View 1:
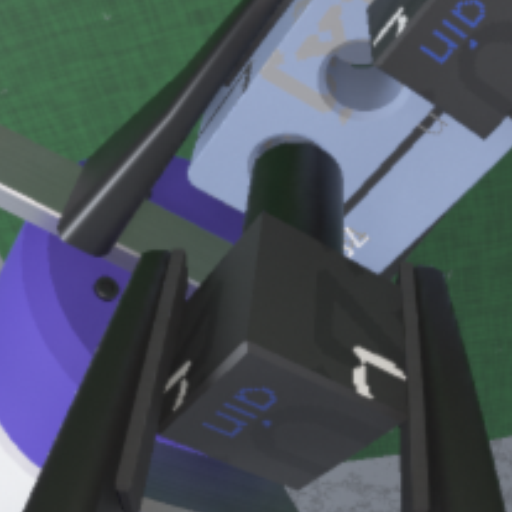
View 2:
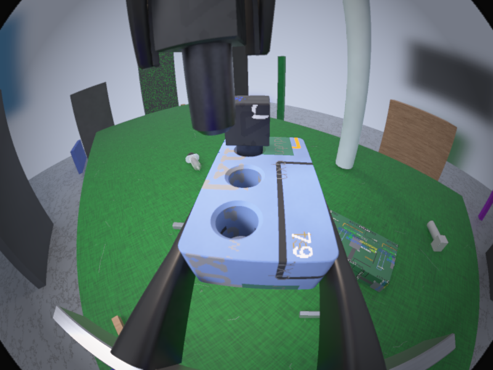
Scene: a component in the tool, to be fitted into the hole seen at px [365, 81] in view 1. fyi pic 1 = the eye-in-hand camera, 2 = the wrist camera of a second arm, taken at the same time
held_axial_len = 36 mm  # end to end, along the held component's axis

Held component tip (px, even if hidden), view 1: (297, 171)
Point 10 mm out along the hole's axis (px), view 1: (368, 120)
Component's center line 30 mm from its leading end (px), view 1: (281, 376)
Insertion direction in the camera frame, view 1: [0.12, -0.68, 0.72]
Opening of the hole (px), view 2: (244, 175)
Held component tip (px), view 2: (215, 129)
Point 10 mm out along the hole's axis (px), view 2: (243, 147)
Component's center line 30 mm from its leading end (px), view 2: (203, 6)
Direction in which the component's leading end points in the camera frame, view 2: [0.04, 0.78, 0.62]
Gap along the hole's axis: 18 mm
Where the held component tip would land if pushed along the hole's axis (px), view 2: (223, 187)
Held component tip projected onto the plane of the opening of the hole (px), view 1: (302, 93)
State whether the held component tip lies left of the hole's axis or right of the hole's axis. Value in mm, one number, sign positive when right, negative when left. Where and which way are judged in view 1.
-9
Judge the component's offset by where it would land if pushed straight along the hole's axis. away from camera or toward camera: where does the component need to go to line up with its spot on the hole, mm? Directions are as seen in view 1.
toward camera, 2 mm
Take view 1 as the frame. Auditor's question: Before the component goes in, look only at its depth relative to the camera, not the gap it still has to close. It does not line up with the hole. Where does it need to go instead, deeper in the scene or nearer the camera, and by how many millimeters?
Nearer the camera, 2 mm
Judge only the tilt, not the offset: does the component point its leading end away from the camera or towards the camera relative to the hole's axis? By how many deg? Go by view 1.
0 degrees
